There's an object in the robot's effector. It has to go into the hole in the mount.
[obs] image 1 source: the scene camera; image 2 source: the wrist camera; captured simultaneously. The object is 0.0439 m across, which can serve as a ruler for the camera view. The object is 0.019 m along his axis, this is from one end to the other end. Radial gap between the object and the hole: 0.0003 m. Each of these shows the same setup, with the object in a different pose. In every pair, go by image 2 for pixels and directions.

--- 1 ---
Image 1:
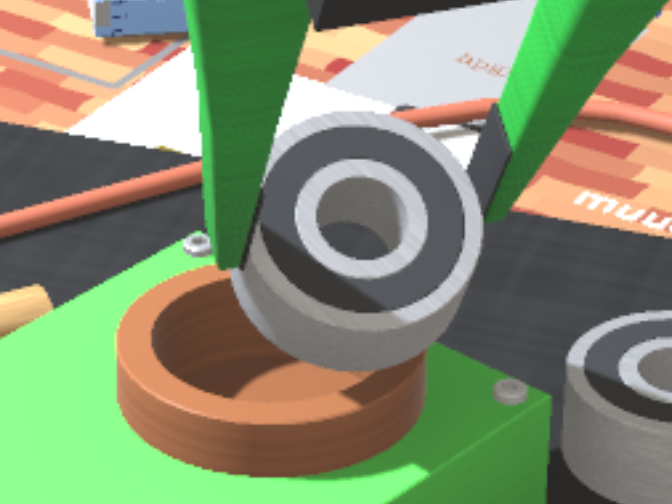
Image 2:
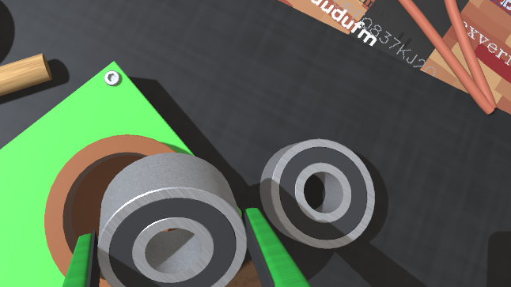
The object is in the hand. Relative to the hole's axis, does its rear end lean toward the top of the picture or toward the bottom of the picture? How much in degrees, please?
Down, 34°
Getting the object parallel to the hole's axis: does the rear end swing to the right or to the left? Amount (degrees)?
Left, 3°
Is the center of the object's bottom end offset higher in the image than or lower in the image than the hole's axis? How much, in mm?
Higher, 2.3 mm
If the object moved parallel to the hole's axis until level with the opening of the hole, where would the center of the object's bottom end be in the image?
[166, 208]

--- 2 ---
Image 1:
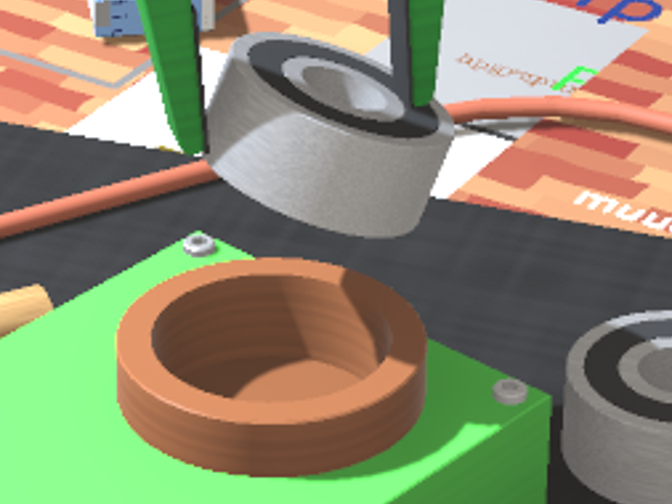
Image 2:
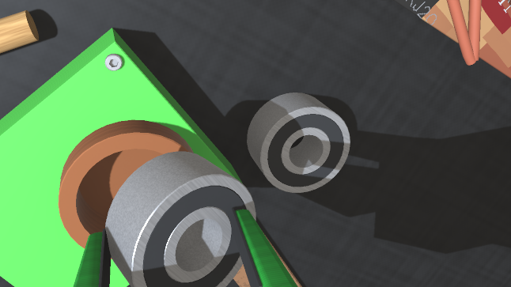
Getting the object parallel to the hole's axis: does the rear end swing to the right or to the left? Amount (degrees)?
Left, 21°
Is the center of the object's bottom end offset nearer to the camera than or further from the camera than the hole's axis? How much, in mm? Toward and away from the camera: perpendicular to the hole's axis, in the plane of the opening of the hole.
Nearer, 9.8 mm
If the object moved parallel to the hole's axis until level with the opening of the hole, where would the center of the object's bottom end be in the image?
[156, 172]
